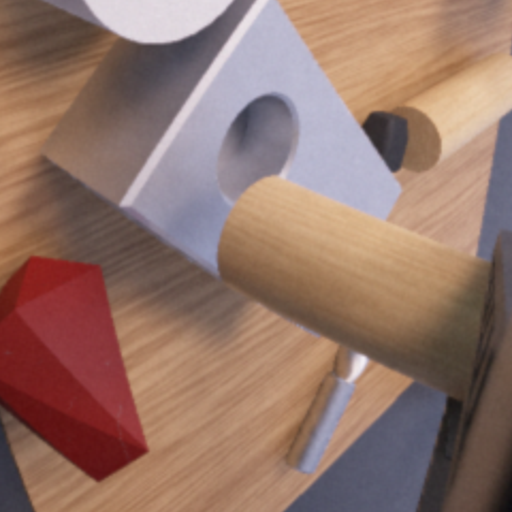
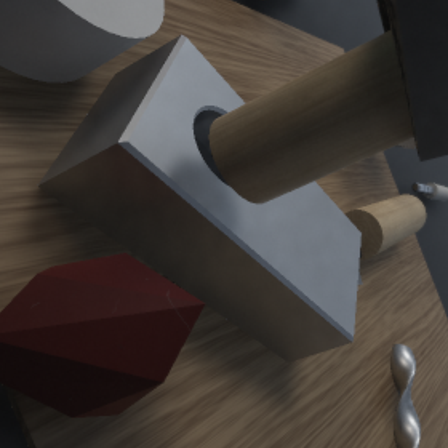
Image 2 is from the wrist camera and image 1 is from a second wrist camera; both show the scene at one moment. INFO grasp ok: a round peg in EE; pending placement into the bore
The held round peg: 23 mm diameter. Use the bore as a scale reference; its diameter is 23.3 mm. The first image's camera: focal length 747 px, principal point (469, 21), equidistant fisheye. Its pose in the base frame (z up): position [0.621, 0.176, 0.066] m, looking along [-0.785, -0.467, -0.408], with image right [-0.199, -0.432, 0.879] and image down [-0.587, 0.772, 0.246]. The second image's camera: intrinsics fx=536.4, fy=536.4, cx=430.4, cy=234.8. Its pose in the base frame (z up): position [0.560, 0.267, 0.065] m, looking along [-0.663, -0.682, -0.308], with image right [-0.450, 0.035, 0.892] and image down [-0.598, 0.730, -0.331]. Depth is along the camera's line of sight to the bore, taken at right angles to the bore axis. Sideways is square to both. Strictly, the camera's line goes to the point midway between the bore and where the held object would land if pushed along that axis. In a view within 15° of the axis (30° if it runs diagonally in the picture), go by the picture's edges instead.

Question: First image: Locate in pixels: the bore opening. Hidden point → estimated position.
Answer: (260, 151)
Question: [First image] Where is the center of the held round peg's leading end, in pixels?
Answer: (258, 234)
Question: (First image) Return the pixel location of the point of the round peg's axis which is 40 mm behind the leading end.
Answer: (450, 320)
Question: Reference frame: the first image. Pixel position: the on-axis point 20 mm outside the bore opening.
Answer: (339, 187)
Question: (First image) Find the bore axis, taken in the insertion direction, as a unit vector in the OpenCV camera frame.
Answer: [-0.88, -0.25, 0.41]
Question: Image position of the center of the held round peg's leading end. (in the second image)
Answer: (243, 160)
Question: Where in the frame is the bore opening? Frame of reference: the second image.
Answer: (229, 148)
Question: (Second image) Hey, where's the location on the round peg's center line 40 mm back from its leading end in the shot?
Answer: (385, 93)
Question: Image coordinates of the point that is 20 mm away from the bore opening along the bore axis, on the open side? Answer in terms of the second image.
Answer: (287, 119)
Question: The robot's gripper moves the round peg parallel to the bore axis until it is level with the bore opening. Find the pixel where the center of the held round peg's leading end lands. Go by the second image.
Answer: (207, 177)
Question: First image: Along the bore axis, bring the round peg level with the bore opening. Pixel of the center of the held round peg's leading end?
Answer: (213, 210)
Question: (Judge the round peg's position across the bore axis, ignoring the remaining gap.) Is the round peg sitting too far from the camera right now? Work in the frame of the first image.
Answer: No
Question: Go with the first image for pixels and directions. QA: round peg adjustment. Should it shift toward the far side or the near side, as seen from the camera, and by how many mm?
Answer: Far side, 5.6 mm
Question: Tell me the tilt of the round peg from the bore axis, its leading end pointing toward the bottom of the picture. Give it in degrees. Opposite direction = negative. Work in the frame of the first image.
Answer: 1
